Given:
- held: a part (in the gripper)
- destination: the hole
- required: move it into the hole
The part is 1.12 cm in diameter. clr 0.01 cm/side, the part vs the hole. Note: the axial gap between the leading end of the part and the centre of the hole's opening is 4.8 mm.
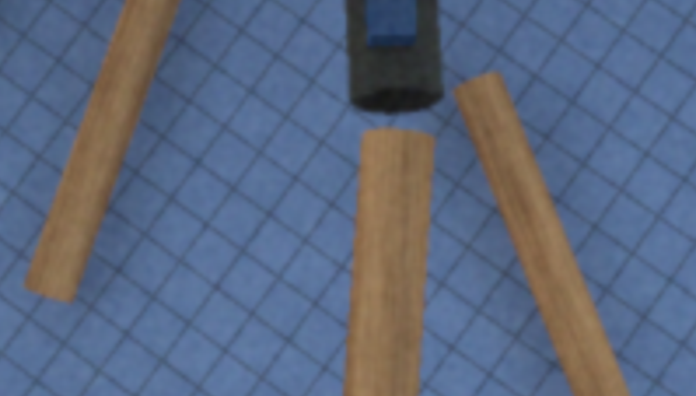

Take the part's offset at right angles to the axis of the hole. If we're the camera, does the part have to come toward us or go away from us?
toward us
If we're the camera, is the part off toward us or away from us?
away from us
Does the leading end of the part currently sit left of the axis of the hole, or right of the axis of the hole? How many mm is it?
0.0 mm
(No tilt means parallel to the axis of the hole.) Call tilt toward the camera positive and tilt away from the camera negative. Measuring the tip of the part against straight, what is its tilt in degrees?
+4°
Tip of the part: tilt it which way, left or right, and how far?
7° to the left
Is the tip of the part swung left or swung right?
It's swung right.
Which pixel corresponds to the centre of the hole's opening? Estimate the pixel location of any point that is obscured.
(396, 101)
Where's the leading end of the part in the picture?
(398, 136)
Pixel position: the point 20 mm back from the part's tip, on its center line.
(389, 267)
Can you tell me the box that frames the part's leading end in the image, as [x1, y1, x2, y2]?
[361, 128, 435, 144]
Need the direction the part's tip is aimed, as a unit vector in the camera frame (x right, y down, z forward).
[0.07, -0.99, 0.12]
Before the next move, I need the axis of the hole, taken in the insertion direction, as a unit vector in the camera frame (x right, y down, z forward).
[-0.04, -0.98, 0.19]
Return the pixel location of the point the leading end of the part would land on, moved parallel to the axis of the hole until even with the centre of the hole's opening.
(396, 106)
